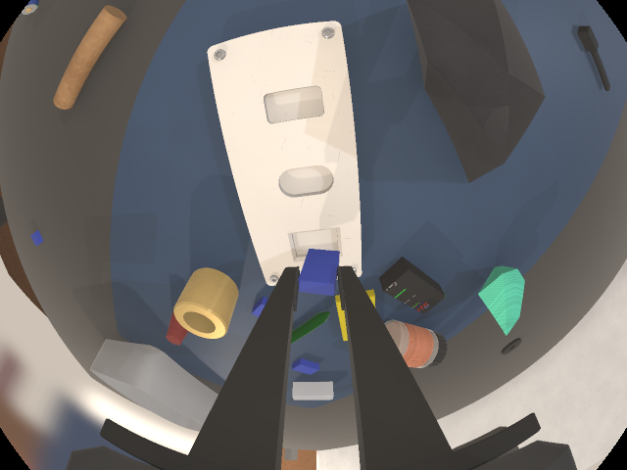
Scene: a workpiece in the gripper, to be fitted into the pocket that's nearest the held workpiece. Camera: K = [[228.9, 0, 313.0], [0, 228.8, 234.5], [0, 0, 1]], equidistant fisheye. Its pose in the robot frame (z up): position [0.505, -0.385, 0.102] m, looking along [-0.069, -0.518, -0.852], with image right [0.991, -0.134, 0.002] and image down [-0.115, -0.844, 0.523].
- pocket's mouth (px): (315, 245)
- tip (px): (324, 255)
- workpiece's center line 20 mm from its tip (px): (317, 285)
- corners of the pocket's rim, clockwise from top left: (291, 235), (336, 230), (339, 254), (296, 259)
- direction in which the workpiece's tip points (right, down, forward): [0.18, -0.53, 0.83]

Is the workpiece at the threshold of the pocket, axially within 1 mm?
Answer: no
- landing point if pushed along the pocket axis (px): (323, 246)
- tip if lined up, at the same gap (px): (316, 254)
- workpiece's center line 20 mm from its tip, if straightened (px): (326, 285)

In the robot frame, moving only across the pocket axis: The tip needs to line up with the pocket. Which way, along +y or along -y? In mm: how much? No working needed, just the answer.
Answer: +y, 1 mm

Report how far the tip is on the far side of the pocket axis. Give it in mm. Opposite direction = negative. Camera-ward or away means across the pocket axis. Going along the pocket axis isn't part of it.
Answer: 1

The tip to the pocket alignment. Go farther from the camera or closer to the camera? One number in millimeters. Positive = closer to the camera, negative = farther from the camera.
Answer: 1

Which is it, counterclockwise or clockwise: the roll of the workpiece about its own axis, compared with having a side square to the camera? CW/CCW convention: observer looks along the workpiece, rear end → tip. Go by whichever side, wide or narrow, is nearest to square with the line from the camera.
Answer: counterclockwise

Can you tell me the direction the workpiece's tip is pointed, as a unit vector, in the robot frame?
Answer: [0.18, -0.01, -0.98]

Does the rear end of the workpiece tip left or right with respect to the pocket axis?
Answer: left

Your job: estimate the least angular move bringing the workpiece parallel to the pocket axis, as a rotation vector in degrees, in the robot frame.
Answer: [0, 11, 0]

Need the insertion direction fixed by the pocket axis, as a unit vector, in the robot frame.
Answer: [0.00, 0.00, -1.00]
